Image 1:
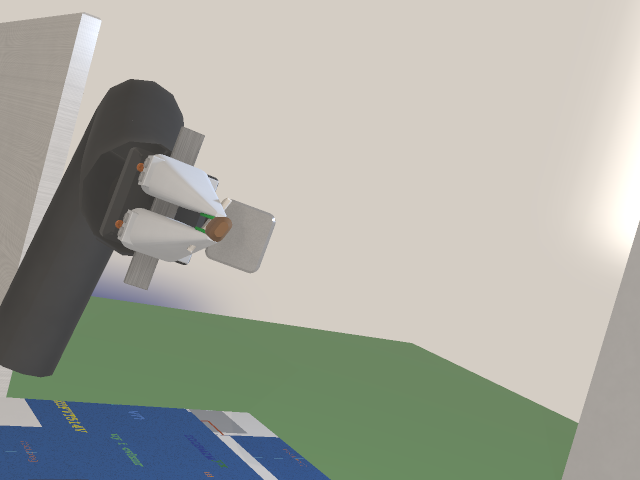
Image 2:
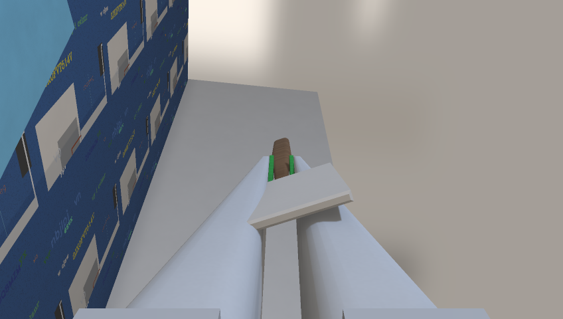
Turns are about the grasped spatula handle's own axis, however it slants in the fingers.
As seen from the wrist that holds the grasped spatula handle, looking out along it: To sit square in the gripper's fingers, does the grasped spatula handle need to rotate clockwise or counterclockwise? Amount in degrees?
Clockwise, 18 degrees

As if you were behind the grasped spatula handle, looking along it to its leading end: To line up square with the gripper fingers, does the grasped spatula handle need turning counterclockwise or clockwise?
Clockwise
